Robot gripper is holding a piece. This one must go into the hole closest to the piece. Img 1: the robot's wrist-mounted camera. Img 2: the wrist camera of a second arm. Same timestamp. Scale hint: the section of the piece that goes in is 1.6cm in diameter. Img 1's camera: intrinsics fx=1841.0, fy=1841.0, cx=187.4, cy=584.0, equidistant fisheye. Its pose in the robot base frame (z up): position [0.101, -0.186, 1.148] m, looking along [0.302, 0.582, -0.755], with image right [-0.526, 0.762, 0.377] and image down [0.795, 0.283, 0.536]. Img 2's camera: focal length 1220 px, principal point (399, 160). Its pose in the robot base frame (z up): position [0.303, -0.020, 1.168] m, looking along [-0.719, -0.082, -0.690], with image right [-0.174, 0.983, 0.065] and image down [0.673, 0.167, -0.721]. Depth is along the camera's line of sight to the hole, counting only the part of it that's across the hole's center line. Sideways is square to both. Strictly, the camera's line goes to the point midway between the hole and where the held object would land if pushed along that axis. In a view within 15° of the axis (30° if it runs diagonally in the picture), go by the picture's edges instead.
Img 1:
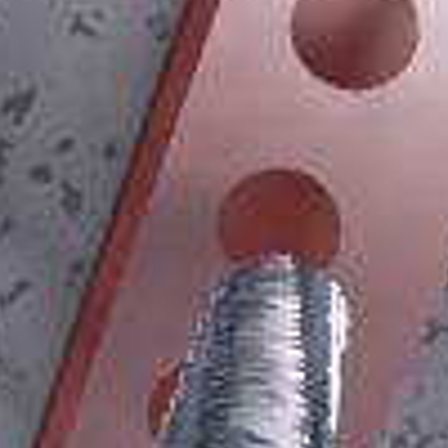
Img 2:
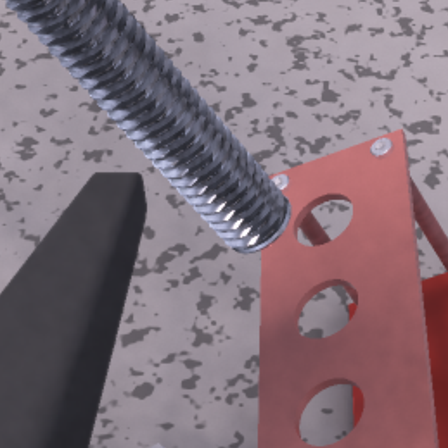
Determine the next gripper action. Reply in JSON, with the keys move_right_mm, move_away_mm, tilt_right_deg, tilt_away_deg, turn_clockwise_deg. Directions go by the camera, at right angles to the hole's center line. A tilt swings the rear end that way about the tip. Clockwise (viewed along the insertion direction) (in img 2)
{"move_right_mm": 0.2, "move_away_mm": 1.6, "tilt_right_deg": 3, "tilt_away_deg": -2, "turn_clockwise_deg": 0}
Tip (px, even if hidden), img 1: (276, 318)
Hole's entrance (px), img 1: (278, 228)
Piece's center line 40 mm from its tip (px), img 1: (248, 440)
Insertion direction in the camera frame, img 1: [0.05, -0.44, 0.90]
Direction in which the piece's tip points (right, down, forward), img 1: [0.11, -0.42, 0.90]
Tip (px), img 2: (260, 225)
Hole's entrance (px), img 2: (325, 308)
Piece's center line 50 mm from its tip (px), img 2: (118, 64)
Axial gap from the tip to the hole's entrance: 32.9 mm
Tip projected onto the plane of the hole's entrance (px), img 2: (328, 313)
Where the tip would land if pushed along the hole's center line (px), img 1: (278, 240)
